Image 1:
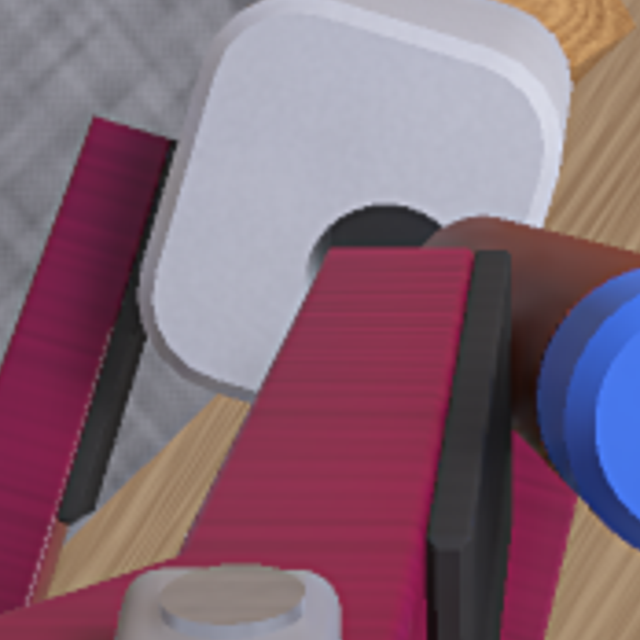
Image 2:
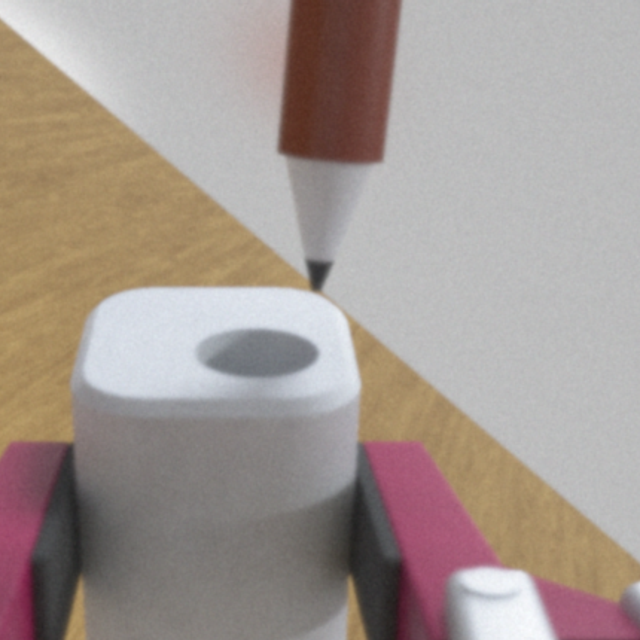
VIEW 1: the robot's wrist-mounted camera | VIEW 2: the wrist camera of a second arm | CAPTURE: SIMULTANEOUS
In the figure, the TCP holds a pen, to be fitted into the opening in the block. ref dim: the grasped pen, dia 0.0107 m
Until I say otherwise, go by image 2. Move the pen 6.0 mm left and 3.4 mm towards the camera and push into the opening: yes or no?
No. Swing the pen's tail end 3.9° left and 8.5° towards the camera, pivoting on its leading end. Then make that move, and guide it straight in.
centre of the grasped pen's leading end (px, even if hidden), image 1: (469, 282)
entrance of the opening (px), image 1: (386, 285)
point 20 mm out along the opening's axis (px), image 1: (366, 329)
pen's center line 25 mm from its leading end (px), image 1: (494, 296)
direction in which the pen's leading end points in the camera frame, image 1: [-0.13, -0.02, 0.99]
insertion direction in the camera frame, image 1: [-0.01, -0.13, 0.99]
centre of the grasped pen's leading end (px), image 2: (316, 290)
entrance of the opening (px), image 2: (256, 352)
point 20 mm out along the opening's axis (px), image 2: (259, 160)
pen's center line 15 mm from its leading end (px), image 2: (331, 142)
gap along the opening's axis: 5.6 mm
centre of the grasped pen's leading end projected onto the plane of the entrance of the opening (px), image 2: (314, 340)
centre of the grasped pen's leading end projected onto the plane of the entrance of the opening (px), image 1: (473, 271)
